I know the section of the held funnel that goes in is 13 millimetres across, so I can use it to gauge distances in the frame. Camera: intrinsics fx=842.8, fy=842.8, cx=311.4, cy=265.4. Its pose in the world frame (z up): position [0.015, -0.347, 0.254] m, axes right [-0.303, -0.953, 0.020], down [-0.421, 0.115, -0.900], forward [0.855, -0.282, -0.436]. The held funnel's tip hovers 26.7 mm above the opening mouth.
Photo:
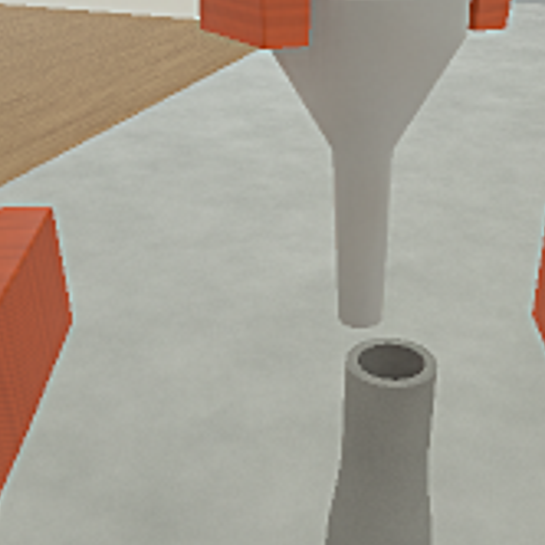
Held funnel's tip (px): (360, 316)
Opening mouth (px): (391, 361)
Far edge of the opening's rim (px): (392, 343)
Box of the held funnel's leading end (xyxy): [338, 304, 382, 328]
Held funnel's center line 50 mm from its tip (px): (363, 107)
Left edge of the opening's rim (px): (357, 358)
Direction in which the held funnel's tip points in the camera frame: [0.02, 0.88, 0.48]
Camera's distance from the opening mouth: 23.1 cm
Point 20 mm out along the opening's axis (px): (396, 295)
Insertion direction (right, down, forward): [-0.02, 0.90, 0.44]
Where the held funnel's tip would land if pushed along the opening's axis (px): (355, 411)
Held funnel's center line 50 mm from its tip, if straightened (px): (371, 104)
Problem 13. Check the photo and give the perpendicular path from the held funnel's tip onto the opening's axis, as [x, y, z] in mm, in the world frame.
[18.8, -17.3, 0.0]
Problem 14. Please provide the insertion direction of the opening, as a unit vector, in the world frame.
[0.00, 0.00, -1.00]
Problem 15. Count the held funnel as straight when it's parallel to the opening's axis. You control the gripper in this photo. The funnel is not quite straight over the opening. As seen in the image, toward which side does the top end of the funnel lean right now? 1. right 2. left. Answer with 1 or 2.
2
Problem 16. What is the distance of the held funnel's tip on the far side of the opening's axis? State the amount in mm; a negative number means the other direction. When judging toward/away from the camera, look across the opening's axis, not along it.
-24.2
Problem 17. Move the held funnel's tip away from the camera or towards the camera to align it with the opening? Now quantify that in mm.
Away, 24.2 mm
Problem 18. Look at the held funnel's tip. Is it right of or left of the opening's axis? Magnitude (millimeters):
Left, 8.4 mm
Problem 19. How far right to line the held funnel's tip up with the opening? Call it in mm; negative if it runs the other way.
8.4
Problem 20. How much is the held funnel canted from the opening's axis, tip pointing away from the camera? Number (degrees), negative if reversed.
3
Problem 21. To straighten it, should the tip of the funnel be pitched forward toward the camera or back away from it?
The tip should be pitched forward toward the camera.
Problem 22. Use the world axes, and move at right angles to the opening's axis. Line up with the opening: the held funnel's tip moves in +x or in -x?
+x
